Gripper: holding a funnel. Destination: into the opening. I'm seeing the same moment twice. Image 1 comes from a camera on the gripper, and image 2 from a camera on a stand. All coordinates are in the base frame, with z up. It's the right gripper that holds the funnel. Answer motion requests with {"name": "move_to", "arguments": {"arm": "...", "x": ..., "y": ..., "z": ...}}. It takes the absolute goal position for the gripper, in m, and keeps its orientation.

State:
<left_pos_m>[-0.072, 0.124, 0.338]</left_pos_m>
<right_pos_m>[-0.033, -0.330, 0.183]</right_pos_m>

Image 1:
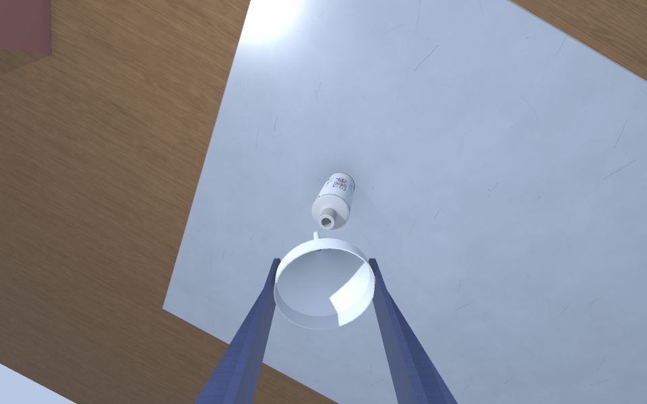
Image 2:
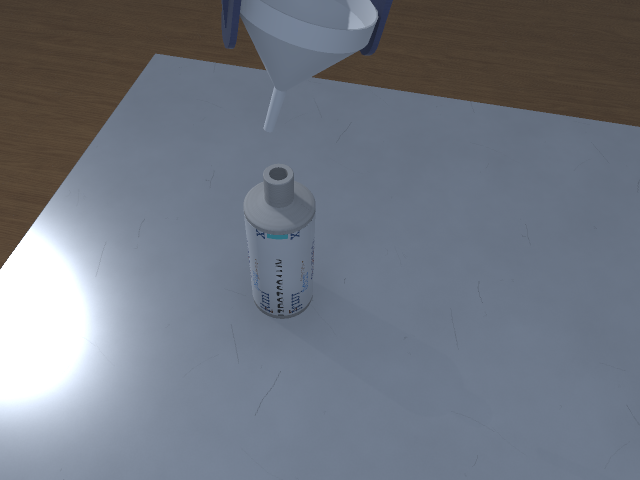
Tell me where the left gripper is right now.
[-0.072, 0.124, 0.338]
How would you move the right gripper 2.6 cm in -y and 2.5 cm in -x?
{"name": "move_to", "arguments": {"arm": "right", "x": -0.058, "y": -0.356, "z": 0.183}}
